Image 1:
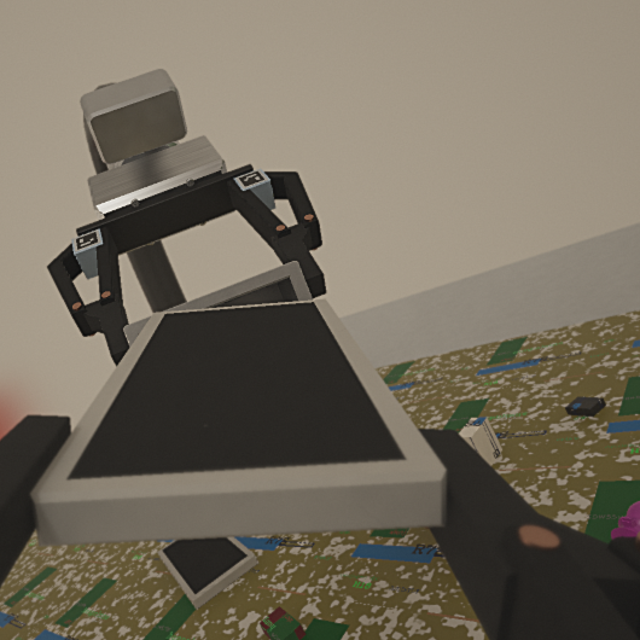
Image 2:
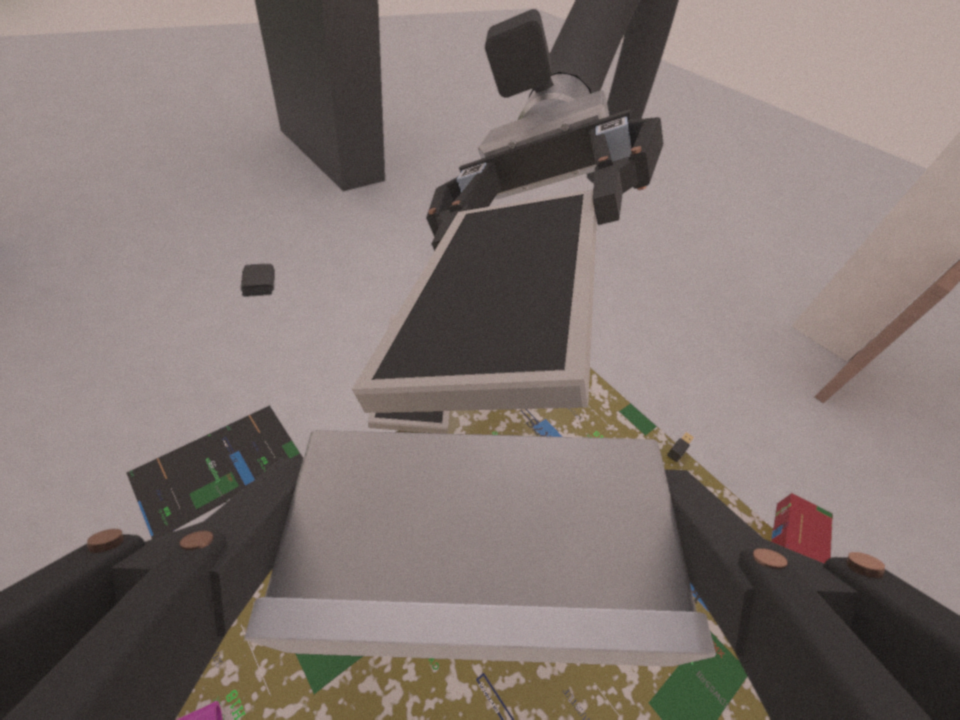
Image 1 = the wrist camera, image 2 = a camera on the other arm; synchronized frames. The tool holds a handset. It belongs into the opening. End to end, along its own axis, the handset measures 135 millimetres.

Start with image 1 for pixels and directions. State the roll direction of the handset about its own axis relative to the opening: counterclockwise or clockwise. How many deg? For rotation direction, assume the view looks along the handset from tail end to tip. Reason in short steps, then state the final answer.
Across its tip, its midline runs from (158, 323) to (322, 311)
Matched to the opening, that would run from (164, 345) to (318, 288)
So it's rolled about 16° clockwise
Answer: Clockwise, 16°

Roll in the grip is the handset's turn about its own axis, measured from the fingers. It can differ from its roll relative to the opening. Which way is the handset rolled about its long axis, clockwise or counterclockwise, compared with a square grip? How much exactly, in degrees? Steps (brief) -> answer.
Across its tip, its midline runs from (158, 323) to (322, 311)
Square in the fingers, that would run from (158, 315) to (322, 319)
So it's rolled about 6° counterclockwise
Answer: Counterclockwise, 6°

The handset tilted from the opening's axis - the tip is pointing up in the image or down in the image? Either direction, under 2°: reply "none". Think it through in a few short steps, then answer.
Tip at (239, 317)
50 mm back along its center line: (239, 355)
If it were straight, that would be at (254, 314)
The difference has a component of 40.9 px down in the image
At about 3.21 px/mm, that's 40.9 / 3.21 = 12.7 mm
Its tail end leans asin(12.7 / 50) = 15° that way, so its tip points up in the image
Answer: Up

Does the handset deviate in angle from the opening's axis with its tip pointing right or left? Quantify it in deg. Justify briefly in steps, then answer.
Tip at (239, 317)
50 mm back along its center line: (239, 355)
If it were straight, that would be at (254, 314)
The difference has a component of 15.2 px left
At about 3.19 px/mm, that's 15.2 / 3.19 = 4.8 mm
Its tail end leans asin(4.8 / 50) = 6° that way, so its tip points right
Answer: Right, 6°
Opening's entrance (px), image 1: (220, 317)
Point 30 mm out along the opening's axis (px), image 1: (224, 316)
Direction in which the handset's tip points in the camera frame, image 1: [0.05, -0.22, 0.97]
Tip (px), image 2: (461, 400)
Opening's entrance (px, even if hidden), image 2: (482, 456)
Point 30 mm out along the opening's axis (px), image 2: (485, 361)
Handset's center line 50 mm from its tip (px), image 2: (494, 303)
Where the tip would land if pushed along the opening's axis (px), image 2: (458, 459)
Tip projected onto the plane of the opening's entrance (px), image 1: (236, 318)
